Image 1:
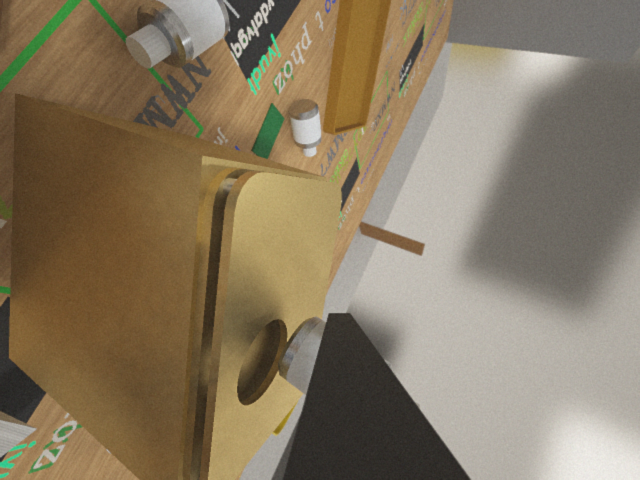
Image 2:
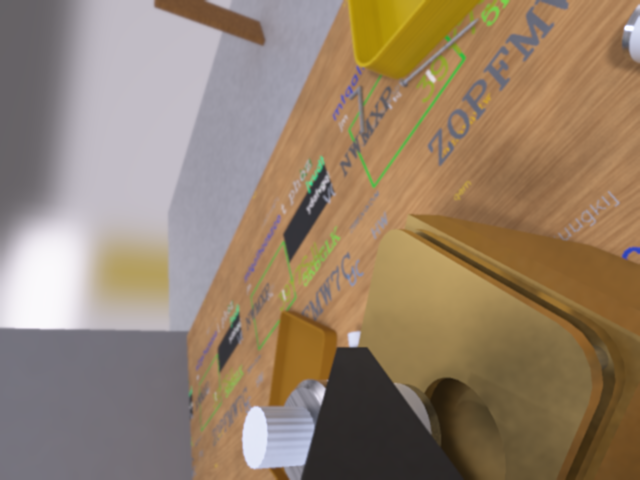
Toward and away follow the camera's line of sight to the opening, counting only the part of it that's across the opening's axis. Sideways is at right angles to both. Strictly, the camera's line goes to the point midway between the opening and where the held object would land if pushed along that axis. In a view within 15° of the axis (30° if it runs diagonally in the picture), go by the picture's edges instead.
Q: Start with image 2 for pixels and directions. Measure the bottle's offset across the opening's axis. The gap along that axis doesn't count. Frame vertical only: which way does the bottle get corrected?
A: Toward the bottom
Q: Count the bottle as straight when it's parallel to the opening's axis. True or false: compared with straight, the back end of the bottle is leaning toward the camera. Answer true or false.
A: true
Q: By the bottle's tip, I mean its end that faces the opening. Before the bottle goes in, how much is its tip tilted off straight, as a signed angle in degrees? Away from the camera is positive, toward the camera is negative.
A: +11°
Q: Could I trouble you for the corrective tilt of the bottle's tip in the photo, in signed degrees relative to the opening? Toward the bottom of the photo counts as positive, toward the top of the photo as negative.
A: -7°
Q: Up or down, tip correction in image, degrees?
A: Up 7°
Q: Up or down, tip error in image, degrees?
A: Down 7°
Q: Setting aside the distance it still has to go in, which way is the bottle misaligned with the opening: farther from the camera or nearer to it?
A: Farther
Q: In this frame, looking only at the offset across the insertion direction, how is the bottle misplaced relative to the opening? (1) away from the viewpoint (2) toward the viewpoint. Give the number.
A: 1
